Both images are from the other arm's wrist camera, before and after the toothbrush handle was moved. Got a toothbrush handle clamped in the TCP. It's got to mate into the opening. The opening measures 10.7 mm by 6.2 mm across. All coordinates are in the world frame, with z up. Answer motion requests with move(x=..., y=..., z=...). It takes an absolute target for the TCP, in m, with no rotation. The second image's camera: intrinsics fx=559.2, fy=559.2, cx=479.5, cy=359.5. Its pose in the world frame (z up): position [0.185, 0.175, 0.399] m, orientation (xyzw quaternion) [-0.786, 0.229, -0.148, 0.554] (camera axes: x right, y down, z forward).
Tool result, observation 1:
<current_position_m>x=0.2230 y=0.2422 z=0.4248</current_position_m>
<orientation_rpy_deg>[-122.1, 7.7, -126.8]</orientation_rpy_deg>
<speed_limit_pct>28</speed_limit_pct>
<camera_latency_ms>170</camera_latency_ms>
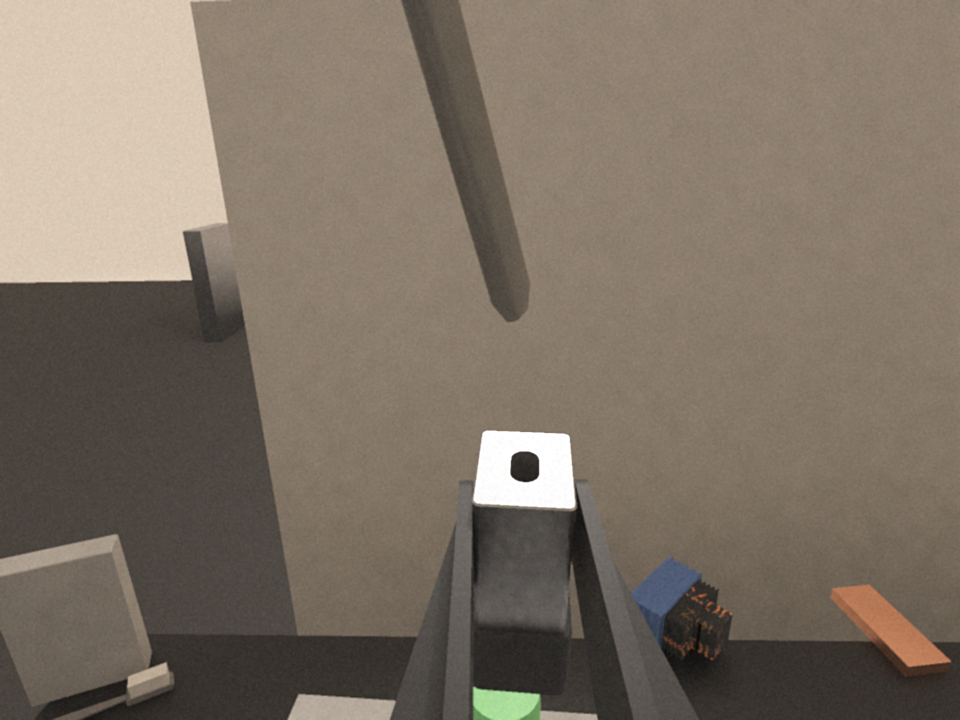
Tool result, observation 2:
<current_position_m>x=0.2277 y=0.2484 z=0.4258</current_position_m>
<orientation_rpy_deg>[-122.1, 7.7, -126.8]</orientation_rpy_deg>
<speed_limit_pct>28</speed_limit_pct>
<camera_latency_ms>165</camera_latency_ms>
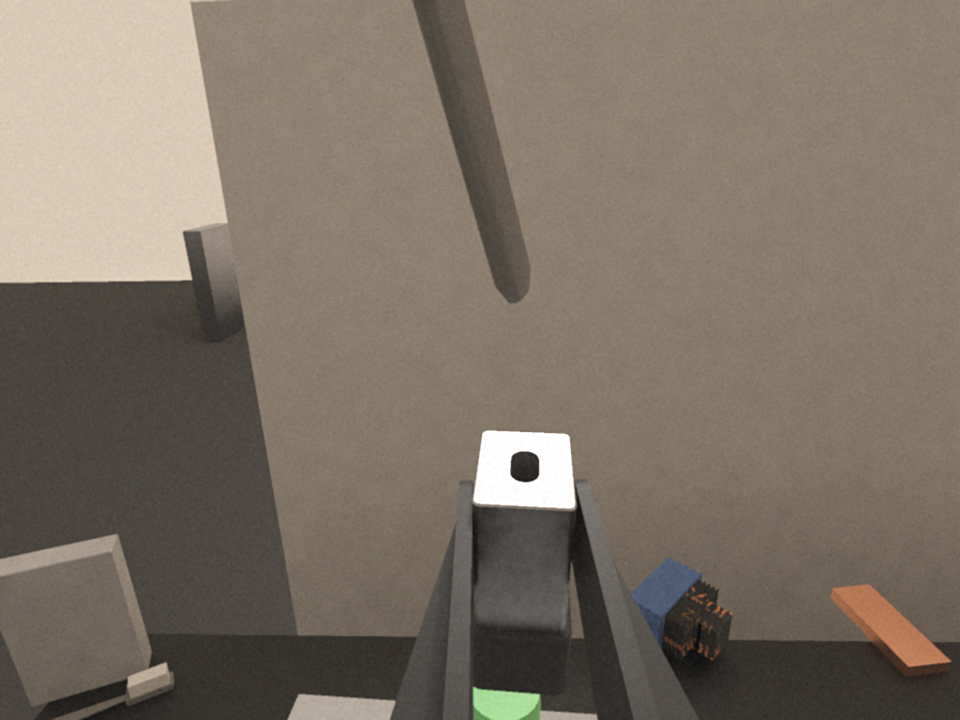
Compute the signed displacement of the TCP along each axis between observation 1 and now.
x=0.0047 y=0.0062 z=0.0010
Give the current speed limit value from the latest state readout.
28%
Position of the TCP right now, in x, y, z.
x=0.2277 y=0.2484 z=0.4258
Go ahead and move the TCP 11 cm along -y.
move(x=0.2277, y=0.1384, z=0.4258)
